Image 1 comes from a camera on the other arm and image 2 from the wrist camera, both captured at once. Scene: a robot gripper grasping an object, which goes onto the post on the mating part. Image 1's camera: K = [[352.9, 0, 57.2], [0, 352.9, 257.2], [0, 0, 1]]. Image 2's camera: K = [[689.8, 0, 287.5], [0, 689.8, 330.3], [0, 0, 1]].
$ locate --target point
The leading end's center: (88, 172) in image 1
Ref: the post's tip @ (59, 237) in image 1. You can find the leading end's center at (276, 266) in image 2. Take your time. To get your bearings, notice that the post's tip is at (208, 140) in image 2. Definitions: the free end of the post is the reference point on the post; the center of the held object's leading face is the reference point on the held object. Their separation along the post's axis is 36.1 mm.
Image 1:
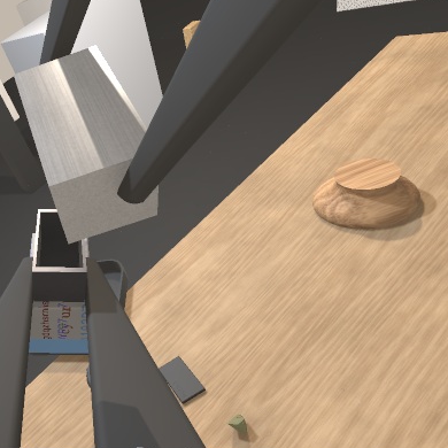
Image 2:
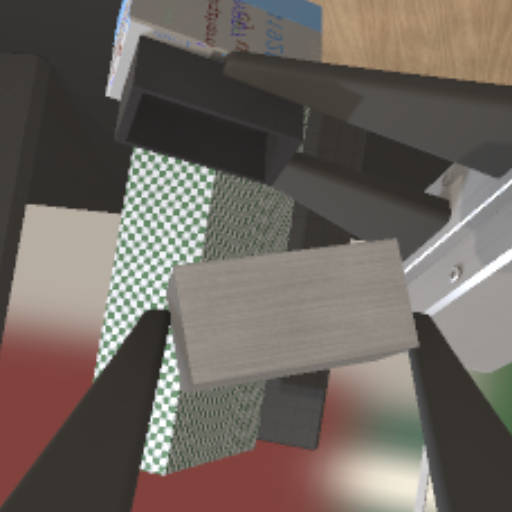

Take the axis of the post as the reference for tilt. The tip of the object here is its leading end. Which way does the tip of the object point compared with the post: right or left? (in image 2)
Left
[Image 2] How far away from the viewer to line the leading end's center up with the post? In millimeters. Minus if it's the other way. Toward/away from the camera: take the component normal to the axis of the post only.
3.2
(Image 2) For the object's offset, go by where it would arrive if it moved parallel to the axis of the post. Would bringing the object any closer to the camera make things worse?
Yes
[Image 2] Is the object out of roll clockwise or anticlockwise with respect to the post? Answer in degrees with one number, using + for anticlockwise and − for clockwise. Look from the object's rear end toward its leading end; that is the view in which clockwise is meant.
12
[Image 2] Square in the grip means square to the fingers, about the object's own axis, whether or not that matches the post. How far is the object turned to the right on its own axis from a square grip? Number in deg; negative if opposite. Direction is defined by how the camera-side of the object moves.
13
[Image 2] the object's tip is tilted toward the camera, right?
yes
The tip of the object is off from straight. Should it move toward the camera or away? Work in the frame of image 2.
away
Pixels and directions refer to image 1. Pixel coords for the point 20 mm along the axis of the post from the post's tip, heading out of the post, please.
(60, 193)
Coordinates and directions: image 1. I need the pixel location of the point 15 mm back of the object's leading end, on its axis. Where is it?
(80, 132)
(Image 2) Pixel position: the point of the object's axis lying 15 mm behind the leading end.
(288, 333)
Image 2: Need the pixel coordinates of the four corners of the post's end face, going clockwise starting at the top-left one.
(132, 85), (303, 140), (271, 186), (114, 140)
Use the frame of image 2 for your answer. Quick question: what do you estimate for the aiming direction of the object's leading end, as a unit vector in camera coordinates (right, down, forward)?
[-0.18, -0.98, 0.12]
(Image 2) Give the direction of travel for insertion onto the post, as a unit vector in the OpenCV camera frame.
[0.01, -0.90, 0.44]
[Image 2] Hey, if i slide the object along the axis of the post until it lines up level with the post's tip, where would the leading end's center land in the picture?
(279, 136)
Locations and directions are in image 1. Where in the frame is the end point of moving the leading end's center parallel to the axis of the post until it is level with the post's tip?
(82, 261)
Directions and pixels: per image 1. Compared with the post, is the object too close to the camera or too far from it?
Too close
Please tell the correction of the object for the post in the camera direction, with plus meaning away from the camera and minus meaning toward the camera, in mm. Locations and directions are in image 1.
+14.6 mm
